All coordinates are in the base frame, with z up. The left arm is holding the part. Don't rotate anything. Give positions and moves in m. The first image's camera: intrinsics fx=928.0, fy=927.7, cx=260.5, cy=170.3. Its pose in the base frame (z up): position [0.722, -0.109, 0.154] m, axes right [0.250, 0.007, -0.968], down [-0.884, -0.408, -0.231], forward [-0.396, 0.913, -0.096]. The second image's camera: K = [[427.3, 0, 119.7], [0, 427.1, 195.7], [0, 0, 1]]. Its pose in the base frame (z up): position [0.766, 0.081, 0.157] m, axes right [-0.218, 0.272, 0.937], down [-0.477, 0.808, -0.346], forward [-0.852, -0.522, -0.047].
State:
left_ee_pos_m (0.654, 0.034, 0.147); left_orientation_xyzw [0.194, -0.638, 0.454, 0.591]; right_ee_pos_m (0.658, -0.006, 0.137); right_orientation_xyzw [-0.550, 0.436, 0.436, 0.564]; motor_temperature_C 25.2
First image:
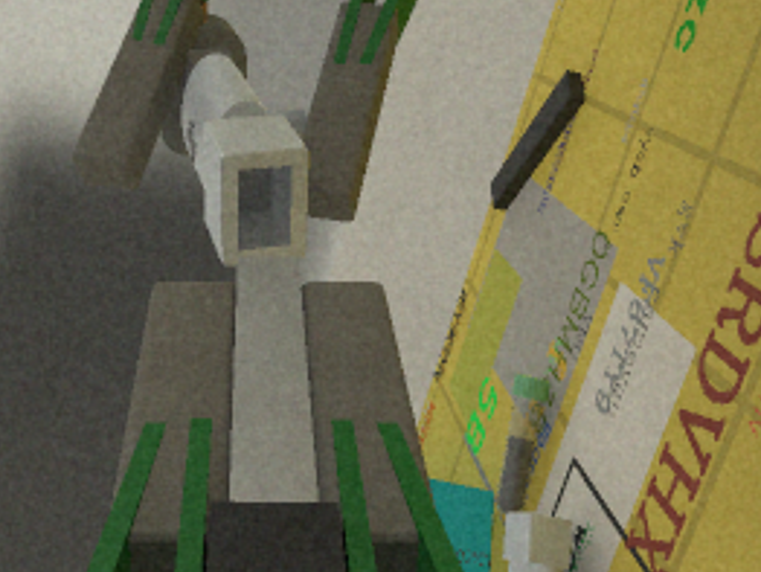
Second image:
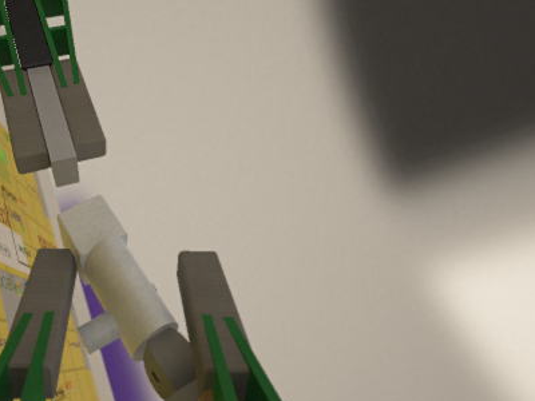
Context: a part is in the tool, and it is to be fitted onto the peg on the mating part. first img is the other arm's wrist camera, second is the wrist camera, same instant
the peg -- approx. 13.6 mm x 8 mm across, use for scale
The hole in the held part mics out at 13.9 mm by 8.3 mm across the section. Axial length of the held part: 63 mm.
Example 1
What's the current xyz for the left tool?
(0.654, 0.034, 0.147)
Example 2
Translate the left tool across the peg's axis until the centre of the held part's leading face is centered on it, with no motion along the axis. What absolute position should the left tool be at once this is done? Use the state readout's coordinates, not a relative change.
(0.651, 0.034, 0.146)
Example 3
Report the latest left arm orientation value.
[0.194, -0.638, 0.454, 0.591]
